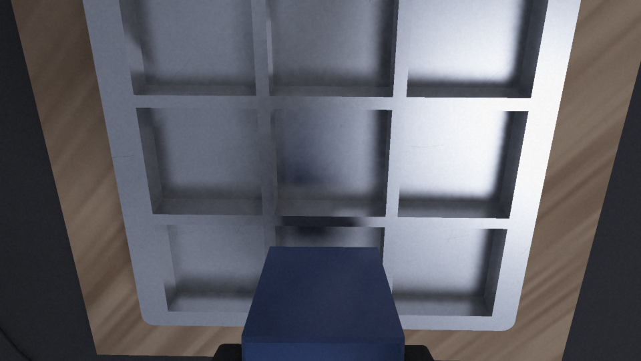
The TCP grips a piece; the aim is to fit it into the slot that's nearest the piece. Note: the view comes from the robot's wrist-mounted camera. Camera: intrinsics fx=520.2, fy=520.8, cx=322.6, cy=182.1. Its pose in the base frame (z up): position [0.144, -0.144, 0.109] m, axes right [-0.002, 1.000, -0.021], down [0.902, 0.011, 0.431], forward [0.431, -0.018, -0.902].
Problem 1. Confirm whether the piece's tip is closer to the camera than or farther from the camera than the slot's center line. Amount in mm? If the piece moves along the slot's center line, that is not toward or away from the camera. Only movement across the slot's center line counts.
closer, 0.1 mm
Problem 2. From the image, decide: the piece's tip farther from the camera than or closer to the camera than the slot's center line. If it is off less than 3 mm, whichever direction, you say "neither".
neither
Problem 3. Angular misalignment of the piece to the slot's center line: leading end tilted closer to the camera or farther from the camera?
farther
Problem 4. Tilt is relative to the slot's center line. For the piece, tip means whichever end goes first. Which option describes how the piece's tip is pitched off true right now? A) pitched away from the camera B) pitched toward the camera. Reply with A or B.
A
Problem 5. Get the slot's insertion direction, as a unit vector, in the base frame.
[0.00, 0.00, -1.00]
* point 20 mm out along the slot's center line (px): (328, 321)
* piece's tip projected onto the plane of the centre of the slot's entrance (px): (324, 271)
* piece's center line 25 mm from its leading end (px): (323, 345)
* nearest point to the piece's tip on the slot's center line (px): (329, 296)
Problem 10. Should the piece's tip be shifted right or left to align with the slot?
right
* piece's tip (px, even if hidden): (323, 295)
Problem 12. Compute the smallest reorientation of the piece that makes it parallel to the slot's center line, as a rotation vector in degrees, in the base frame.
[1, 14, 0]
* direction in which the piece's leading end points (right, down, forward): [0.00, -0.20, 0.98]
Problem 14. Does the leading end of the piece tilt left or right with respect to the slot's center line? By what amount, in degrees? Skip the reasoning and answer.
left, 1 deg
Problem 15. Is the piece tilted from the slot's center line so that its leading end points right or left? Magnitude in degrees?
left, 1 deg
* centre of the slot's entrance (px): (329, 272)
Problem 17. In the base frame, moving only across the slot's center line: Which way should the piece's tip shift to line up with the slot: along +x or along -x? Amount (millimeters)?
+x, 0.1 mm
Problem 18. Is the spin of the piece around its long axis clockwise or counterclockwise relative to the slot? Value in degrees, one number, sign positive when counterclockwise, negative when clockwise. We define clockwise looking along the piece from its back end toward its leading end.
0
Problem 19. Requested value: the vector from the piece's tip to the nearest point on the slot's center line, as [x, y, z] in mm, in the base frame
[0.1, 1.5, 0.0]
